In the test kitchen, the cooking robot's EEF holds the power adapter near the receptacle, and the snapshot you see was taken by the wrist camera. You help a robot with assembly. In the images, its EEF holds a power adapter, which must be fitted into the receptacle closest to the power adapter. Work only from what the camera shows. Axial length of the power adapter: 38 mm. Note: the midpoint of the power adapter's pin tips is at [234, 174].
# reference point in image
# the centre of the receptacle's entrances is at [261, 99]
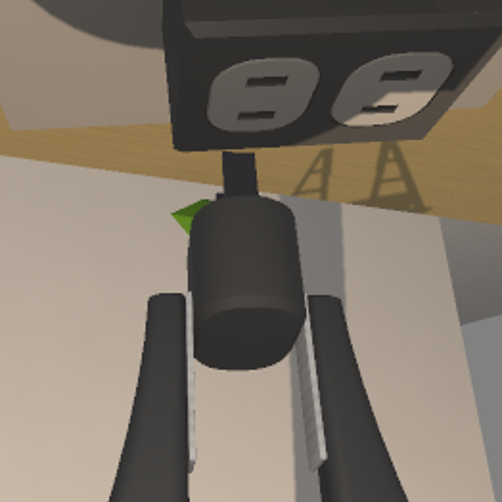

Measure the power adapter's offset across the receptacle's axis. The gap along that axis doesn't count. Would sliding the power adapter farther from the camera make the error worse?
Yes

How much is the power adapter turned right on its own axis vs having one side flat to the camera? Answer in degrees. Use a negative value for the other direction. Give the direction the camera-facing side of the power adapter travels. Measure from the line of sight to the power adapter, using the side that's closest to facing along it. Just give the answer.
9.6

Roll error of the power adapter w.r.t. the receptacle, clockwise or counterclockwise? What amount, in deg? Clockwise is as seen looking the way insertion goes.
Clockwise, 0.8 deg

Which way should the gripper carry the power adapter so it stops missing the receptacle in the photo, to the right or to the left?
It should carry it to the right.

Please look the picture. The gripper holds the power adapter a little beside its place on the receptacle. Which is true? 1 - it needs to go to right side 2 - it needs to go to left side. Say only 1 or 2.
1

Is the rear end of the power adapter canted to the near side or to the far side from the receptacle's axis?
Near side

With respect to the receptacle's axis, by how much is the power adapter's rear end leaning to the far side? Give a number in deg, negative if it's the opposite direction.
-15.4

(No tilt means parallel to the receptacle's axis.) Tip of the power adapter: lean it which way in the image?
Left

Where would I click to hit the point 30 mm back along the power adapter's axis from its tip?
[242, 303]

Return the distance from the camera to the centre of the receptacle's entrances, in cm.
13.9 cm

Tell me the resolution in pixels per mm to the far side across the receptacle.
2.6

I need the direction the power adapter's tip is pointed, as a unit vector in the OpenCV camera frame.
[-0.02, -0.87, 0.49]

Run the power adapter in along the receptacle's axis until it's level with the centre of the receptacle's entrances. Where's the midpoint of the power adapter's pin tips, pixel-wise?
[226, 109]

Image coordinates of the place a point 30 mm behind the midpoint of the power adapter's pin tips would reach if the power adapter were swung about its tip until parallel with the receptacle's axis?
[251, 317]
